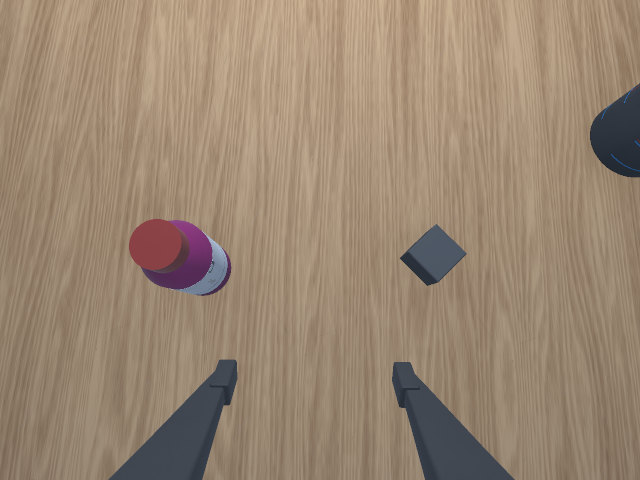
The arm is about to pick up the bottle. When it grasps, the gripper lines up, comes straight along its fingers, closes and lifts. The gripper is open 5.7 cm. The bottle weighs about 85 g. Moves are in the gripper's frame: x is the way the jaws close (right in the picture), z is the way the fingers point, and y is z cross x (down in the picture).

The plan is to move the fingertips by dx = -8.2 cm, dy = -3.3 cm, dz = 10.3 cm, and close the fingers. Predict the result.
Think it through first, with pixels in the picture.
Open fingertips: (126, 210) and (225, 212)
Their height above the table: 8.7 cm
Way in: clear.
The fingers overlap it by 1.7 cm from their tips.
They only catch its edge, so the first finger pushes it aside.
Answer: A finger catches its edge, and pushes it aside.

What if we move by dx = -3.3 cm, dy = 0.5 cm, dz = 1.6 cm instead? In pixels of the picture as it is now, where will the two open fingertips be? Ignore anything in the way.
(163, 354) and (303, 356)

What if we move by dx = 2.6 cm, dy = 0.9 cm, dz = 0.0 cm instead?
(308, 391) and (459, 393)

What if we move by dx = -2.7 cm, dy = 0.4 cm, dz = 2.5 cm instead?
(184, 340) and (318, 342)

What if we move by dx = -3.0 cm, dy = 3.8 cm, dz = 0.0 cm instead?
(164, 449) and (308, 450)

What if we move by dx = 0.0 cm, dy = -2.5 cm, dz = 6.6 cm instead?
(259, 245) and (373, 247)

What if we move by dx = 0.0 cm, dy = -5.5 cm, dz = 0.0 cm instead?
(230, 225) and (405, 228)

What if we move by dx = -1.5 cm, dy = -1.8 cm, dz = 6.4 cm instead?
(229, 259) and (342, 261)

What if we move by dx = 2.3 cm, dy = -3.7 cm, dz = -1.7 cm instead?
(297, 301) and (486, 304)
